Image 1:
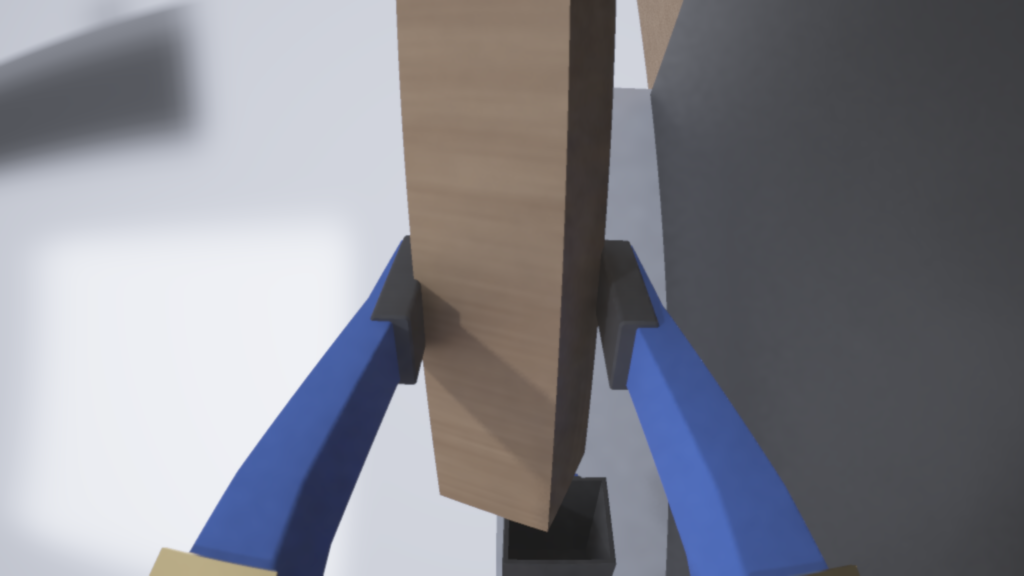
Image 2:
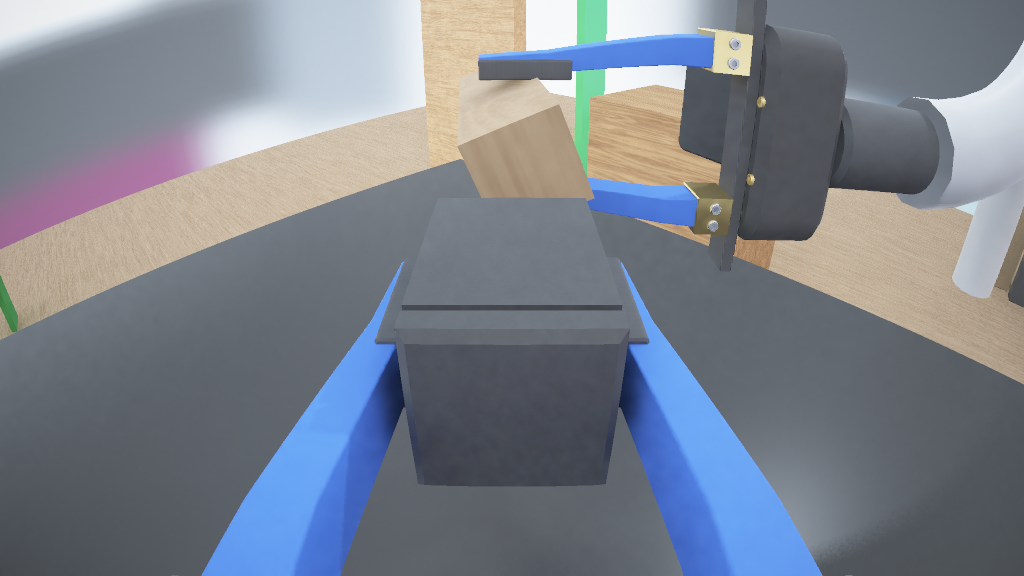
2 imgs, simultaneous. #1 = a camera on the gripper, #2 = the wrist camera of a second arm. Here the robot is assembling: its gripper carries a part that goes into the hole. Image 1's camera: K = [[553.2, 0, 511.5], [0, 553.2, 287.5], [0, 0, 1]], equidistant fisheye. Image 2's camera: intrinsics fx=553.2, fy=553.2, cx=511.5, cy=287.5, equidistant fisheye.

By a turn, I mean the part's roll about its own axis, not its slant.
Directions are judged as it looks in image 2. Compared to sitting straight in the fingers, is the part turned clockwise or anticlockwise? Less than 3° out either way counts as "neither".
anticlockwise
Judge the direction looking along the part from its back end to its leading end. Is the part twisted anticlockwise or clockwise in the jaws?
clockwise
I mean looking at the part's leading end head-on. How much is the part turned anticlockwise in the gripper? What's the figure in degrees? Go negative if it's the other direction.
22
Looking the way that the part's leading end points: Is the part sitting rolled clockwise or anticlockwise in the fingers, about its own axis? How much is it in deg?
clockwise, 22°
